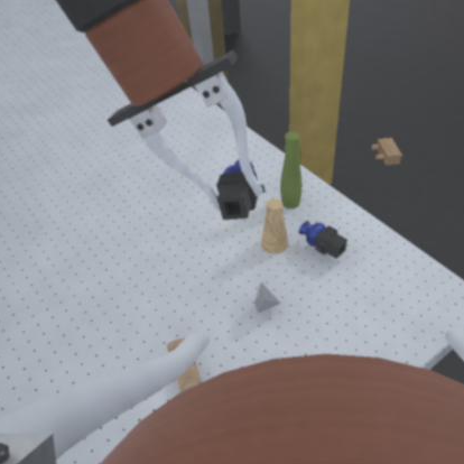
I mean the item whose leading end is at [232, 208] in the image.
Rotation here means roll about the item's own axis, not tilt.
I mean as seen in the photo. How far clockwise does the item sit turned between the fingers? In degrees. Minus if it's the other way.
18
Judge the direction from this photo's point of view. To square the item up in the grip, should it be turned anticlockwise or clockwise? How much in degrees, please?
18° anticlockwise
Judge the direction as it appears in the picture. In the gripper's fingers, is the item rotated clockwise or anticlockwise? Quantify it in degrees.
18° clockwise
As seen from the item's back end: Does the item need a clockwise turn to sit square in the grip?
Yes
